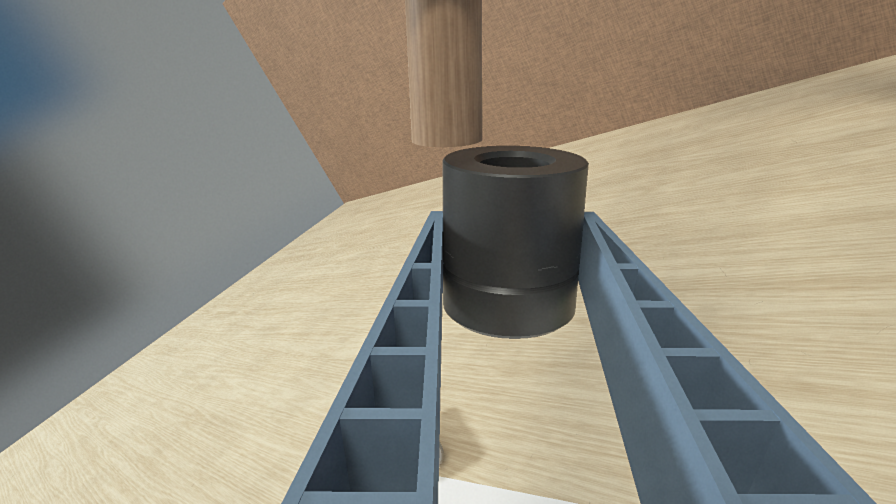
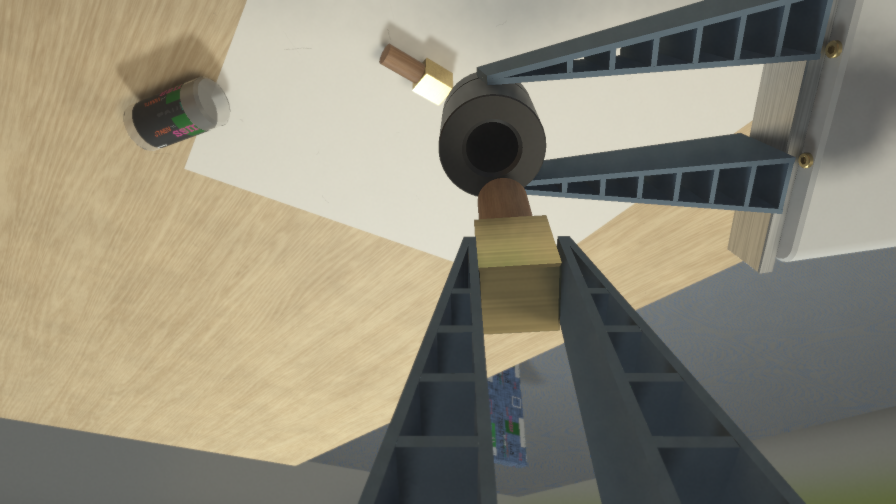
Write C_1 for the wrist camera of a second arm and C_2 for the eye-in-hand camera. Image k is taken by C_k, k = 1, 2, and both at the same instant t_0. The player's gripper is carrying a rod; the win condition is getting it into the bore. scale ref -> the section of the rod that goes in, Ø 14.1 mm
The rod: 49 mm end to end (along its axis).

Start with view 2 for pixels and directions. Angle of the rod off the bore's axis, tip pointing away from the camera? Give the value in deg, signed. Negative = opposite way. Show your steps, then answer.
If it were straight, the rod would be seen about 23° from end-on
It's seen about 25° from end-on
Its back end leans 25 - 23 = 2° away from the camera, so its tip points toward the camera
Answer: -2
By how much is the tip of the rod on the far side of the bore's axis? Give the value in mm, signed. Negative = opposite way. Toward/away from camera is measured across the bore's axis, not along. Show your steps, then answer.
View 2: tip at (502, 201), bore at (492, 149)
View 1: tip at (447, 140), bore at (514, 158)
Let g be the gap along the axis, d the offset away from view 2's camera, and s the offset to the right in view 2
s ≈ 0.8 mm
In view 2 it looks 14.7 mm out along the axis: 0.31 g + 0.95 d - 0.01 s = 14.7
In view 1 it looks 3.3 mm out along the axis: 0.98 g - 0.05 d - 0.2 s = 3.3
Solving: g = 4.2 mm, d = 14.1 mm
Answer: 14.1
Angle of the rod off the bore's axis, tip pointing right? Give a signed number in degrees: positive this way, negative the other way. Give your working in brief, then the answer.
Tip at (502, 201)
30 mm back along its center line: (511, 254)
If it were straight, that would be at (510, 252)
The difference has a component of 1.3 px right
At about 4.3 px/mm, that's 1.3 / 4.3 = 0.3 mm
Its back end leans asin(0.3 / 30) = 1° that way, so its tip points left
Answer: -1
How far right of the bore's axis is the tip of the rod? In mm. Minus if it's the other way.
0.8
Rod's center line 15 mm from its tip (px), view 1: (445, 60)
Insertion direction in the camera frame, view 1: [0.00, 0.93, 0.36]
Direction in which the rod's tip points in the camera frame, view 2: [0.01, -0.49, 0.87]
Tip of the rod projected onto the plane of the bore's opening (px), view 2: (501, 195)
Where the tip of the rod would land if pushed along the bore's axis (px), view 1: (447, 161)
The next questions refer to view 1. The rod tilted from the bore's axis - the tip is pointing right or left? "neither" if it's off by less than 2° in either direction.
neither
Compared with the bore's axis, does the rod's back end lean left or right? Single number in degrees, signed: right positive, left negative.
-1
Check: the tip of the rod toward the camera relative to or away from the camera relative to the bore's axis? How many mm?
Toward, 3.2 mm
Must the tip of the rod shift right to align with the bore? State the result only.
Yes
